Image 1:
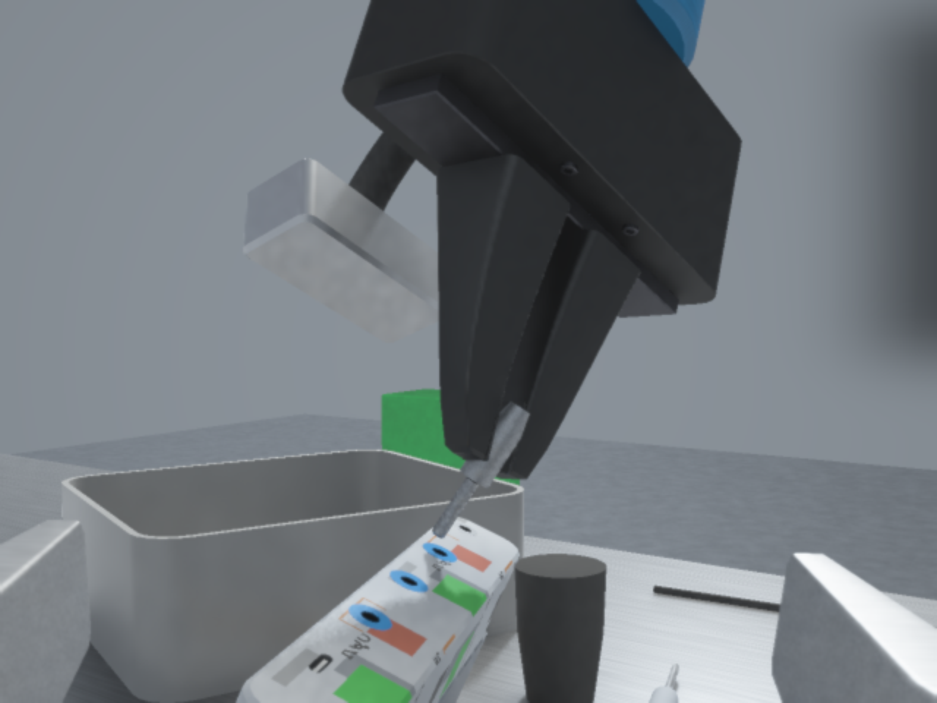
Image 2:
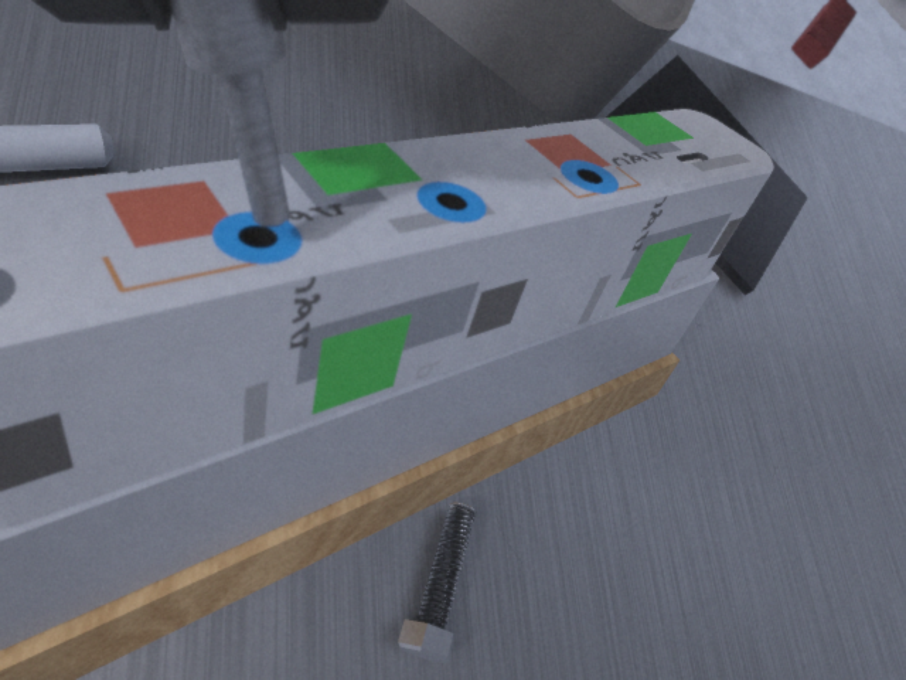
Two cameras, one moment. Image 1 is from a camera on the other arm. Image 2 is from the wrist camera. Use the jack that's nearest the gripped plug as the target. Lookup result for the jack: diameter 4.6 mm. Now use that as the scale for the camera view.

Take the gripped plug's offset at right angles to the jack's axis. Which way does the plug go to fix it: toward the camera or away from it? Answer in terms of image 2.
Away from the camera, 2.1 mm.
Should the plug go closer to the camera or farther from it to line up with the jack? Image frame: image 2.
Farther
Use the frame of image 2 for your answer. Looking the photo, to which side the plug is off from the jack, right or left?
Right
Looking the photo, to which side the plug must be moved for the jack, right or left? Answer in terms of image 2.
Left
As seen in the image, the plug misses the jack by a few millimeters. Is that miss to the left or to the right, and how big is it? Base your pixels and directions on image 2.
To the right, 1.5 mm
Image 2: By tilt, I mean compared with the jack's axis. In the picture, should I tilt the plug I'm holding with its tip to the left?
Yes
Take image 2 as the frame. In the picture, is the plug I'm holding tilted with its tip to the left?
No
